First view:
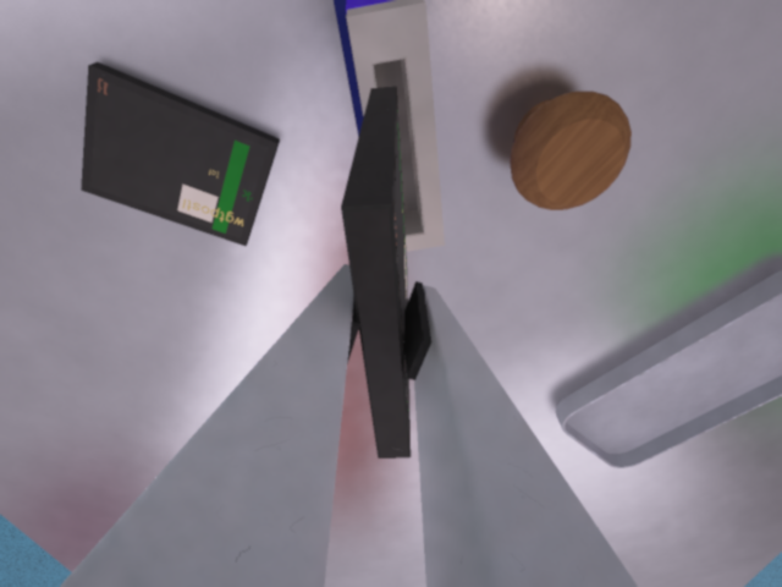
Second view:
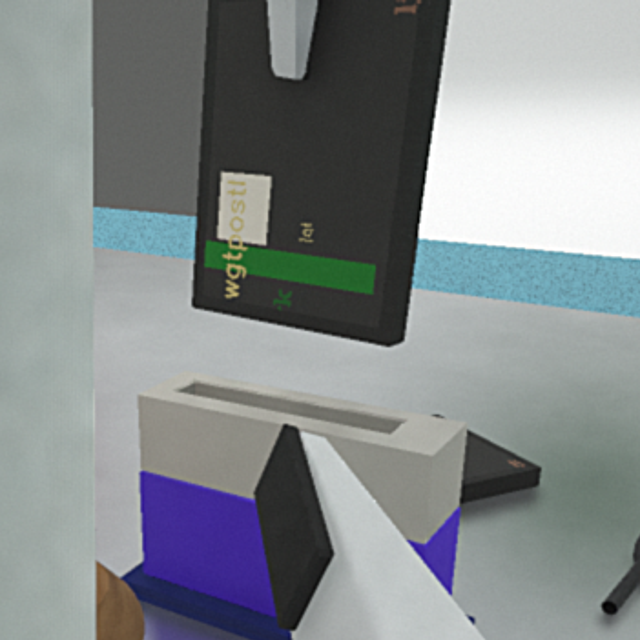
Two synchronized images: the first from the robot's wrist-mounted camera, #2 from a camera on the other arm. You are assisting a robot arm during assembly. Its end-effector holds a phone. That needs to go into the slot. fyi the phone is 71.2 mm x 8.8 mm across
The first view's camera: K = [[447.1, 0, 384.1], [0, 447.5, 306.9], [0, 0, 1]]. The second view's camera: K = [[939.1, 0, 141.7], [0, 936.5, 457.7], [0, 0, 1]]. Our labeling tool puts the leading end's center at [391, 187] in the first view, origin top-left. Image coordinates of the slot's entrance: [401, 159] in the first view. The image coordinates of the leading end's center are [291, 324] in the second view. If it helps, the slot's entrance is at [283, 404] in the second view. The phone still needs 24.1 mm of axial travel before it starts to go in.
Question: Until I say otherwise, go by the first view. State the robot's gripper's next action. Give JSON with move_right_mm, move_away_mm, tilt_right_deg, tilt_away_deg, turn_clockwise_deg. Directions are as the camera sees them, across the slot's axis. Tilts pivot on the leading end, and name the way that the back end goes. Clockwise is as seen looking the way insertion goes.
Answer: {"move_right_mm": 6.5, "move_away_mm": -0.9, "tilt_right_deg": 5, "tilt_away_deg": 2, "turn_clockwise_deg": -4}
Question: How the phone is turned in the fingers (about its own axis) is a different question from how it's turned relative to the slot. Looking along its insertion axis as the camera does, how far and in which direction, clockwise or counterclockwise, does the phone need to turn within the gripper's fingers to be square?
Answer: It needs to turn 21.1° clockwise in the fingers.
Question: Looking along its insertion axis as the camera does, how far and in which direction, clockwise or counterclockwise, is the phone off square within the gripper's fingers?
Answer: It's 21.1° counterclockwise off square in the fingers.
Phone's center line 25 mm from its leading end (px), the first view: [390, 215]
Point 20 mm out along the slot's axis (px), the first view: [406, 177]
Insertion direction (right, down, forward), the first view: [-0.06, -0.62, 0.78]
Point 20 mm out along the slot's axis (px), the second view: [285, 343]
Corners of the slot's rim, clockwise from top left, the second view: [175, 390], [194, 380], [405, 419], [389, 433]
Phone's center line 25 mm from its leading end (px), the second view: [298, 242]
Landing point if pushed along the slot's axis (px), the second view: [289, 397]
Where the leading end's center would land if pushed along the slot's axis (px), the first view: [387, 164]
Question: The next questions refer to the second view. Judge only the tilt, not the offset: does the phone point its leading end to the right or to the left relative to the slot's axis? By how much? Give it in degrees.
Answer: Left, 3.9°
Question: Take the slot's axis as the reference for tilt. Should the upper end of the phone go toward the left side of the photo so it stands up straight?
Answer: Yes
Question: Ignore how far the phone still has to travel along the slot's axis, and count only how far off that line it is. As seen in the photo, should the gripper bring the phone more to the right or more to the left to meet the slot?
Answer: It should bring it more to the left.
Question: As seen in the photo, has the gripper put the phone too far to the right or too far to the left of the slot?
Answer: It has put it too far to the right.
